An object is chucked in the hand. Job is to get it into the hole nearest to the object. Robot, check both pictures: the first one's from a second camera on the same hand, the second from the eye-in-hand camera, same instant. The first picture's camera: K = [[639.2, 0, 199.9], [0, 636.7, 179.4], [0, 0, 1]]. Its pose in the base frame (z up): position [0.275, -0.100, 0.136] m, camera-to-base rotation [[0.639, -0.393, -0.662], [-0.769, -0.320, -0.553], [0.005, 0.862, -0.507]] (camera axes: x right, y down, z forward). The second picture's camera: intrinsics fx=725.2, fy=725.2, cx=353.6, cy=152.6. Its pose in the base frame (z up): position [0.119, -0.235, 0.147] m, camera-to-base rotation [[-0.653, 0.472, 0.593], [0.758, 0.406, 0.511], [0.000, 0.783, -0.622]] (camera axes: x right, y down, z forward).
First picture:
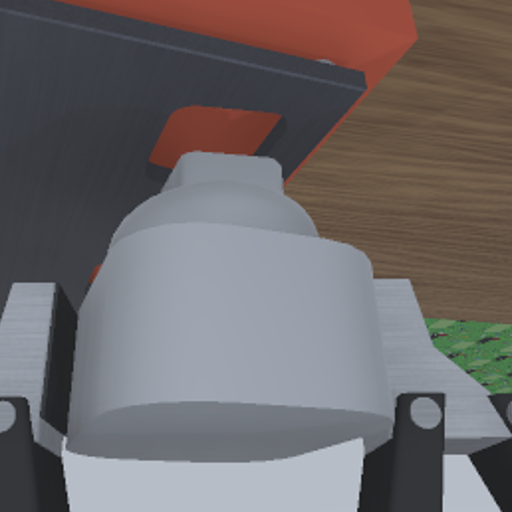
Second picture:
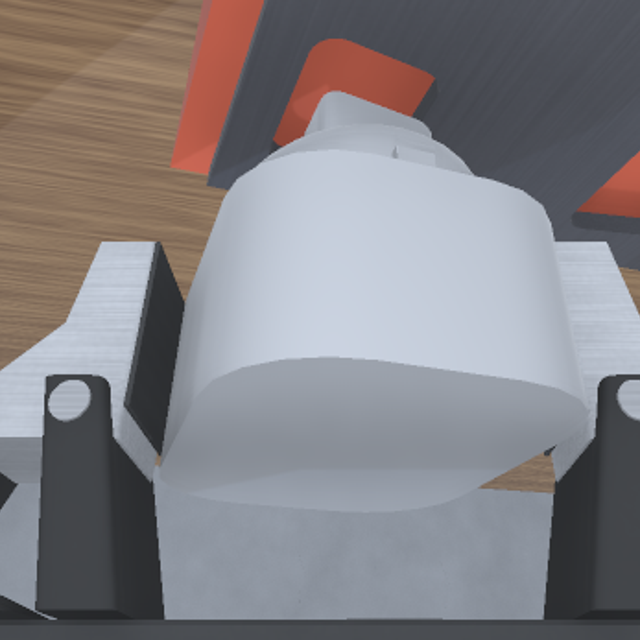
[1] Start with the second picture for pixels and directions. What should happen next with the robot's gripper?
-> It's lined up and straight, so push it straight in.

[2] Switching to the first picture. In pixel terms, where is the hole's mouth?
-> [209, 153]

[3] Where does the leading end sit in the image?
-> [210, 188]

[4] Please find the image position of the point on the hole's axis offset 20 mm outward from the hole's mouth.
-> [211, 240]

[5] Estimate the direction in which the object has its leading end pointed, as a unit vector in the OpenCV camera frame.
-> [0.00, -0.86, 0.51]

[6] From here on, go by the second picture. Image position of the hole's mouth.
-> [352, 118]

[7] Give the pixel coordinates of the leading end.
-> [352, 156]

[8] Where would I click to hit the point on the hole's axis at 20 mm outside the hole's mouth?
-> [352, 215]

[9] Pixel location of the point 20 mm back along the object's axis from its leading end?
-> [352, 262]

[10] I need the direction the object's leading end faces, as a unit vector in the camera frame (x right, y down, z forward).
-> [0.00, -0.78, 0.62]

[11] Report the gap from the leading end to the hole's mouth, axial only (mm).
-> 8.4

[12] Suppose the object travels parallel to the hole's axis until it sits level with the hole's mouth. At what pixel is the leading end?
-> [352, 118]

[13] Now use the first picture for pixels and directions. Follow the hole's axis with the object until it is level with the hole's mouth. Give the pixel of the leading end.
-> [209, 153]
